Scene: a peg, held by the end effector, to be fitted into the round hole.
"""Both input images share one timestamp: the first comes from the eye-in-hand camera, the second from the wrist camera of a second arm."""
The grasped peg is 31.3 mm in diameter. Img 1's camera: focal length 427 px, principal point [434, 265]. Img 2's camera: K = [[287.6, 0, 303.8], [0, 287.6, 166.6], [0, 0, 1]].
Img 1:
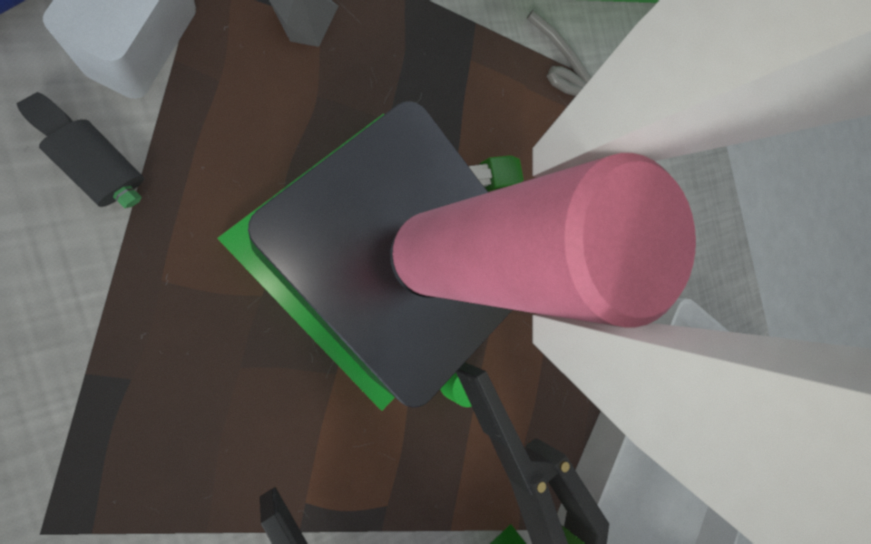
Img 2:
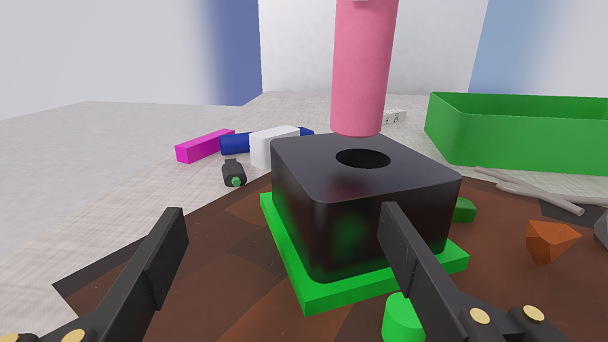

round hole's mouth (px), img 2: [362, 157]
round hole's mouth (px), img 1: [430, 256]
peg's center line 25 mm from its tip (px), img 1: [461, 251]
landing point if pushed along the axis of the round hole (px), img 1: [415, 257]

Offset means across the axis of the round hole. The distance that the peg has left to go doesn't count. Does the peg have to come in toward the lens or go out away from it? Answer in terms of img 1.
out
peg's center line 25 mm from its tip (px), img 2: [358, 89]
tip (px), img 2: [354, 130]
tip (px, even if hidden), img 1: [430, 253]
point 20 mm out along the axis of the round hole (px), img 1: [449, 252]
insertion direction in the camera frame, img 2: [-0.01, 0.92, 0.40]
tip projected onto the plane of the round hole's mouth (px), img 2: [352, 156]

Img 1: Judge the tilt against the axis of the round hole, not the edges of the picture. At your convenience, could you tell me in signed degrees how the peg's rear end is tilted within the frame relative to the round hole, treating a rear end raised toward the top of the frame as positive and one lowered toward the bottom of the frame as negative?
-3°
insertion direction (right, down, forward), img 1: [-0.38, 0.05, 0.92]

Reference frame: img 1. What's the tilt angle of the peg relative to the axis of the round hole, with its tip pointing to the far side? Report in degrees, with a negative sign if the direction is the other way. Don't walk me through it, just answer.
-1
